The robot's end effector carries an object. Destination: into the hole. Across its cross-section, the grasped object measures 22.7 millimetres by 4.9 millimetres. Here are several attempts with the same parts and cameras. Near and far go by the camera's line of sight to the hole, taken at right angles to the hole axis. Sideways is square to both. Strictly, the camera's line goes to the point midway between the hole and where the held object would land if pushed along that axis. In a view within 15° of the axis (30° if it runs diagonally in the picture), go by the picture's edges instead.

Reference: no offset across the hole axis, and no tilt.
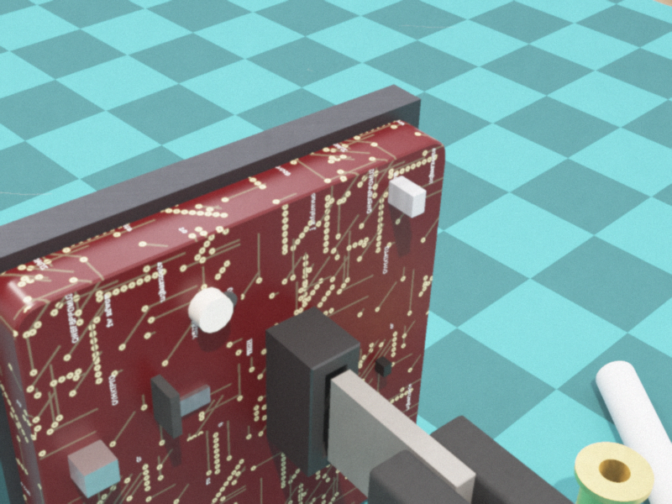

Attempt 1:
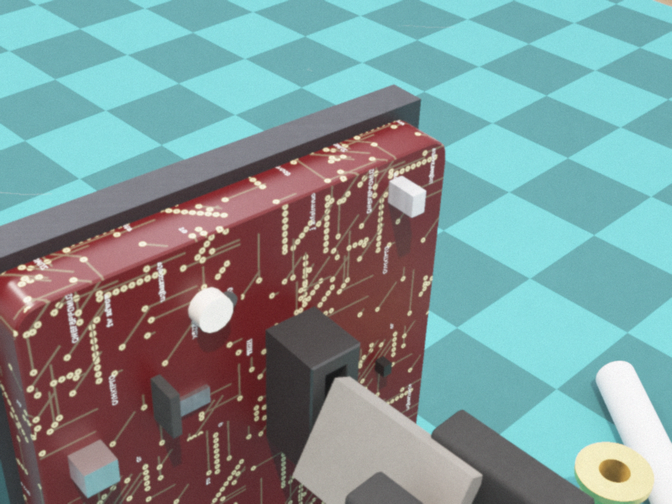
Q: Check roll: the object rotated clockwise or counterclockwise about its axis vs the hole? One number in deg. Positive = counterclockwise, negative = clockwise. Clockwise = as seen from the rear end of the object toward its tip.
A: -29
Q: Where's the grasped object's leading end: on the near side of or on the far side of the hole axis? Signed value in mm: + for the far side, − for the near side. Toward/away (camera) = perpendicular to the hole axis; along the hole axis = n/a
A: -3.0
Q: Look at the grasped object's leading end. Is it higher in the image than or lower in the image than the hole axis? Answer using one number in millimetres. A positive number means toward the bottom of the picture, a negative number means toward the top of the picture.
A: 3.9
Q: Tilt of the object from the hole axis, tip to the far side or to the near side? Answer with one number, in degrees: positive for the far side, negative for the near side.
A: -3
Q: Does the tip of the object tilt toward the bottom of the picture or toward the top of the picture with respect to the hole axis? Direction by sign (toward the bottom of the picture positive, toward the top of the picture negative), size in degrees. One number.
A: 4
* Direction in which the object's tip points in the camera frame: [-0.71, -0.44, 0.55]
